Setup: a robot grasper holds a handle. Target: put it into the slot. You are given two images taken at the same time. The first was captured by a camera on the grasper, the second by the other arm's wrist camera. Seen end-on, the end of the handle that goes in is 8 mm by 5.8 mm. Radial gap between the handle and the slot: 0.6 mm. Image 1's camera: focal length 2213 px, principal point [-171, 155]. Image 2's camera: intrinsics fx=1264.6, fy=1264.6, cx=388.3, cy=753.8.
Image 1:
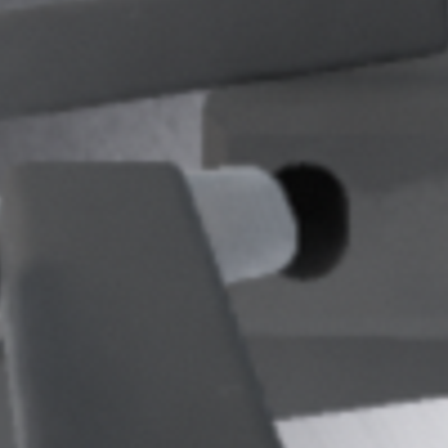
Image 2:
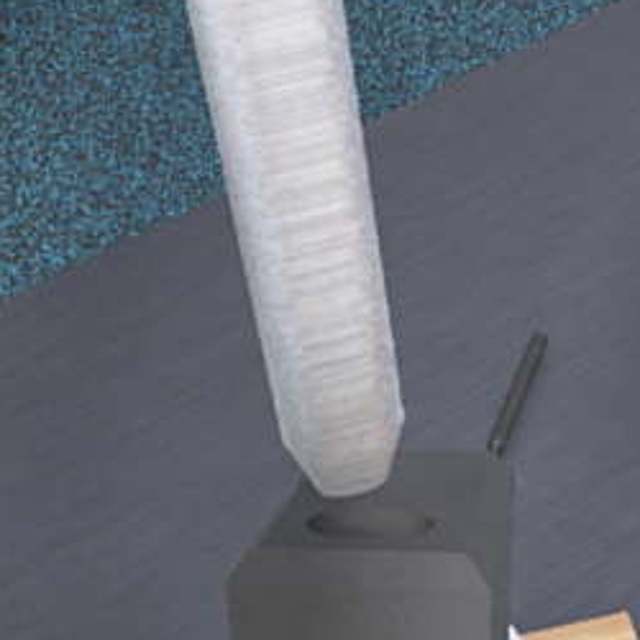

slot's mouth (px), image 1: [303, 221]
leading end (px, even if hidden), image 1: [267, 219]
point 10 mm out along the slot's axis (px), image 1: [304, 240]
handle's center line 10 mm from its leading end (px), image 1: [227, 225]
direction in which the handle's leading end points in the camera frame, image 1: [0.46, -0.01, 0.89]
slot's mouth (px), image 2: [369, 522]
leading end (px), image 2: [352, 480]
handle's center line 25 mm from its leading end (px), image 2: [278, 76]
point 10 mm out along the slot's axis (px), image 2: [366, 377]
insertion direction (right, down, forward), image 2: [0.02, 0.88, 0.47]
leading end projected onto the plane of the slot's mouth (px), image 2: [354, 534]
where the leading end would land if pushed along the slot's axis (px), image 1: [268, 212]
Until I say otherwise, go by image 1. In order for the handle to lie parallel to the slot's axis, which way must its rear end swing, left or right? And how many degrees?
right, 16.1°
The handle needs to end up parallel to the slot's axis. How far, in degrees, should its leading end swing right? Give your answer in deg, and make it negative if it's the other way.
-16.1
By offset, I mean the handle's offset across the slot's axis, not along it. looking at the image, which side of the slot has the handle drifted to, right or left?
left
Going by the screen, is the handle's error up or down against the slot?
The error is up on the screen.
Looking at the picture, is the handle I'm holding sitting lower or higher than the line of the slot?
higher
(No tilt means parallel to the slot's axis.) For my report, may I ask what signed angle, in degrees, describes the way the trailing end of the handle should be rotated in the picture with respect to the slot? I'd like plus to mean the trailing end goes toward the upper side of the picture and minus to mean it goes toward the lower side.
-4.6°
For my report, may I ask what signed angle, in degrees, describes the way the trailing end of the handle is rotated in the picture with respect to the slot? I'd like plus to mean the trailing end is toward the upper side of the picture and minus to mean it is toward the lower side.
+4.6°
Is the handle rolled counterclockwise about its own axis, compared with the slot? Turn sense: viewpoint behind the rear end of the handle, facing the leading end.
yes
